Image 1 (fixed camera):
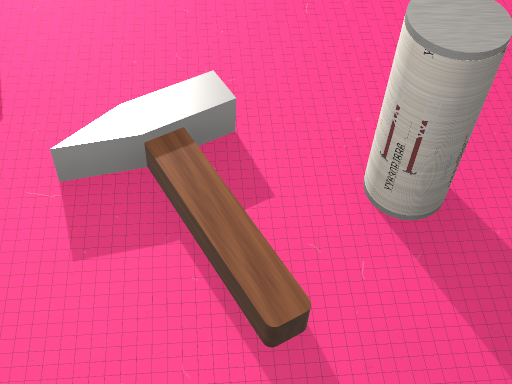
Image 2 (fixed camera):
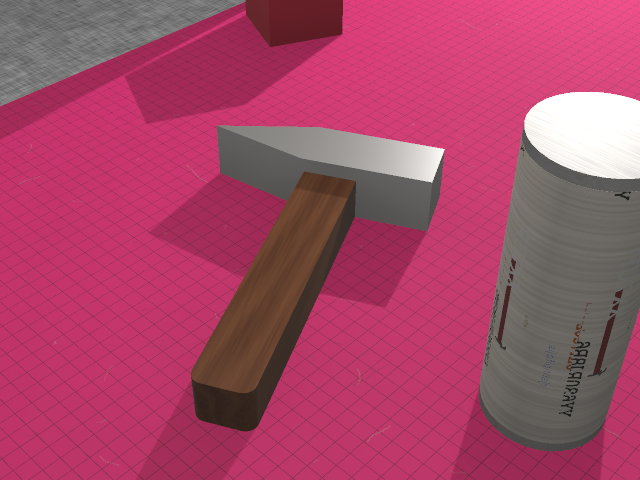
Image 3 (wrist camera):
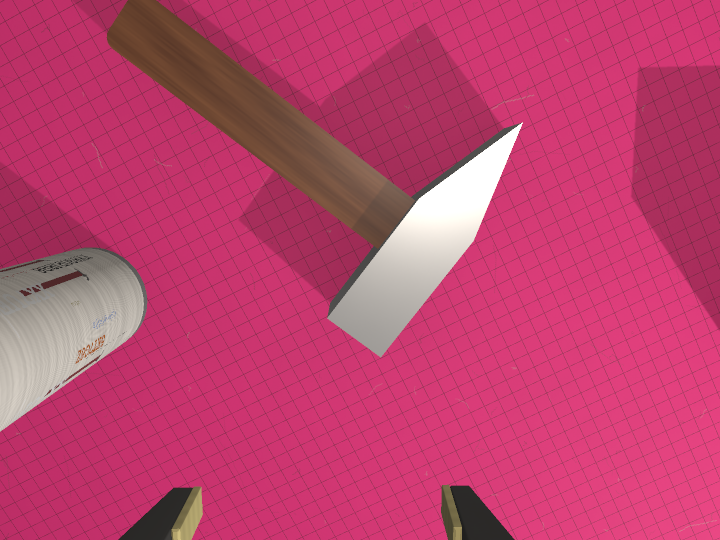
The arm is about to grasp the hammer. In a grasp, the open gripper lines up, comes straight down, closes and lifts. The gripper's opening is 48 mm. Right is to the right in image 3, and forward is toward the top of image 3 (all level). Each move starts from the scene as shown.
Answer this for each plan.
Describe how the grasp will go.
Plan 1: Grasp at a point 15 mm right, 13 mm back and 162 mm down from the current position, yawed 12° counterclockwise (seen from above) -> It slips out as the fingers close.
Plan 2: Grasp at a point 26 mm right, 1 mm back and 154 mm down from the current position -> A finger hits the hammer on the way in.
